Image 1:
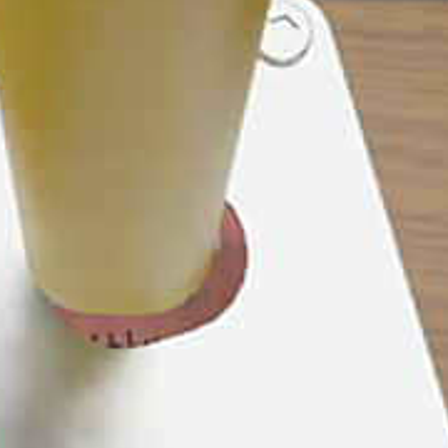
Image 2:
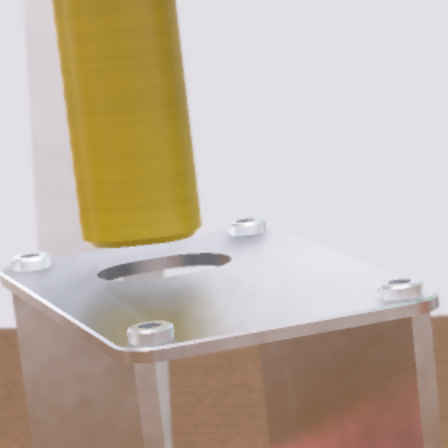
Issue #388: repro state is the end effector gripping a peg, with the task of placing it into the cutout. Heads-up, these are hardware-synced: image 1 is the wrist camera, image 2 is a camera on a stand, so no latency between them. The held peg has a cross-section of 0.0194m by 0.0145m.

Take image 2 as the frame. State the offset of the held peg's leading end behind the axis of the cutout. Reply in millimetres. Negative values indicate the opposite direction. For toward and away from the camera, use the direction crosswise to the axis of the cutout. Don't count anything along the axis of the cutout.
0.4

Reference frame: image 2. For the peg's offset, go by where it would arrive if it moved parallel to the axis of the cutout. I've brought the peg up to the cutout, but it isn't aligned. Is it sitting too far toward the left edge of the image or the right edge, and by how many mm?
The left edge, 3.0 mm

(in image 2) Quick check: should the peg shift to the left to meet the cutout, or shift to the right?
It should shift to the right.

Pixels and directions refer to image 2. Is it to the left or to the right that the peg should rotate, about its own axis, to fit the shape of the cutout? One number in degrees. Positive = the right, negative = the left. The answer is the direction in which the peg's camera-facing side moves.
18

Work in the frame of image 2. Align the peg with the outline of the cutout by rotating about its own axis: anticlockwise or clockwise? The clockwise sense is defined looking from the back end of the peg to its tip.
anticlockwise

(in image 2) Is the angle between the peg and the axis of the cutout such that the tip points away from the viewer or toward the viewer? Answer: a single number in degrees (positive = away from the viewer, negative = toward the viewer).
0
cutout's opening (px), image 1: (146, 261)
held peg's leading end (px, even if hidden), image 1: (118, 246)
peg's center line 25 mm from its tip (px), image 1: (120, 174)
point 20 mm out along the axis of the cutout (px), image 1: (150, 209)
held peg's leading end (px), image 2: (142, 238)
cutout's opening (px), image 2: (164, 266)
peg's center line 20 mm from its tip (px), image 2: (127, 115)
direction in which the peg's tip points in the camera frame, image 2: [0.10, 0.96, 0.26]
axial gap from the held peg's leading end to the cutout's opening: 4.9 mm
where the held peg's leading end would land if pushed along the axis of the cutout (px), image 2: (146, 268)
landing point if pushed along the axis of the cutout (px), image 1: (118, 258)
